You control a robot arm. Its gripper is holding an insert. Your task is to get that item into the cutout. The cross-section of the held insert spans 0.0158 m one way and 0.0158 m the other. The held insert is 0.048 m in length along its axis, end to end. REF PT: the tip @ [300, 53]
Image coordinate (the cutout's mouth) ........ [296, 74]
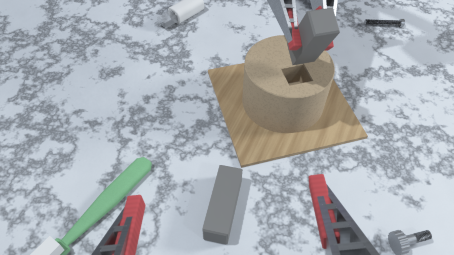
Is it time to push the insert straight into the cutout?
Not yet. Swing the insert's tail end 11° left and 24° to the far side, pivoting on its tip. Move the insert 6.9 mm to the near side. Then slide it straight in.
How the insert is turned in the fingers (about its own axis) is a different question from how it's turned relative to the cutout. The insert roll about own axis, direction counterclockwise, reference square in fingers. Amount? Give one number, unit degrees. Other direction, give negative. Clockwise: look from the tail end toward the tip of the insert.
+4
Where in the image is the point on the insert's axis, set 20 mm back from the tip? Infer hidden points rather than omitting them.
[309, 41]
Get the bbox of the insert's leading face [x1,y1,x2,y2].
[288, 42, 312, 64]
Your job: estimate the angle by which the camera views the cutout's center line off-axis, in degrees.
46°
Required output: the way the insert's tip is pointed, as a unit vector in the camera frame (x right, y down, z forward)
[-0.11, 0.20, 0.97]
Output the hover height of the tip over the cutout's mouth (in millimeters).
13.5 mm
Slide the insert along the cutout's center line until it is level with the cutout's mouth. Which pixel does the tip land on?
[297, 67]
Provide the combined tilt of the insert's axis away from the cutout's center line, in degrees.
26°
